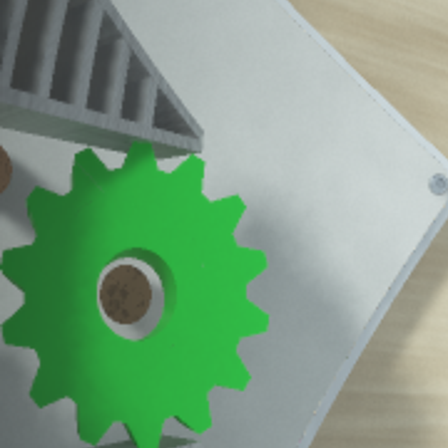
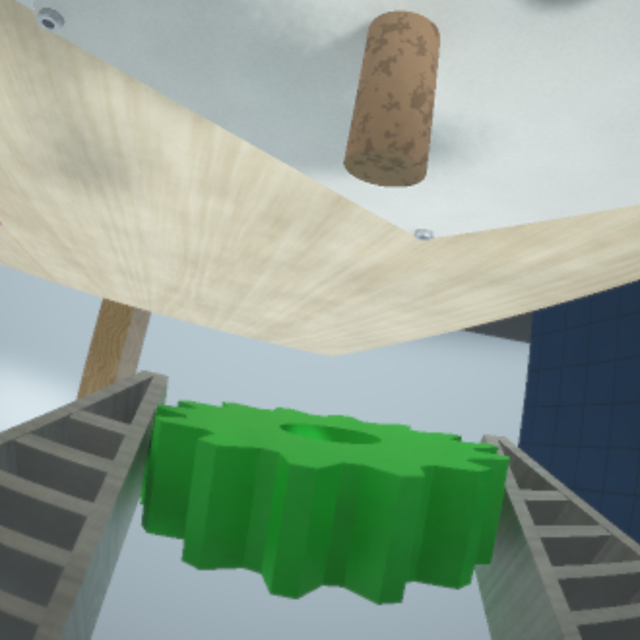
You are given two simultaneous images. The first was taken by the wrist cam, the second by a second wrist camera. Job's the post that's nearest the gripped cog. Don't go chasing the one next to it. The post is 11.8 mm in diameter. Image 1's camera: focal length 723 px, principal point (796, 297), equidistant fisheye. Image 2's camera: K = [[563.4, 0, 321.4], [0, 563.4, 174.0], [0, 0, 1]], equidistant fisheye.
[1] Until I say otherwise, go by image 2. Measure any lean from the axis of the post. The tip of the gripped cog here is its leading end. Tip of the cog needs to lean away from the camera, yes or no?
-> Yes

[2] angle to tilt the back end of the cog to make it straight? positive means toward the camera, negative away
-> +7°

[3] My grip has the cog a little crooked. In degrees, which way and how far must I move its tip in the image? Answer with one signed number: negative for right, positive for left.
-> -2°

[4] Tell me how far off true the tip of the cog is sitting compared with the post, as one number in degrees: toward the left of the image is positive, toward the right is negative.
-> 2°

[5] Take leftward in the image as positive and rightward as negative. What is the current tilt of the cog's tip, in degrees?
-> 2°

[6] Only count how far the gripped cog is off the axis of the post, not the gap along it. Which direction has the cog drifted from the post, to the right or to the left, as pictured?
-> It has drifted to the left.
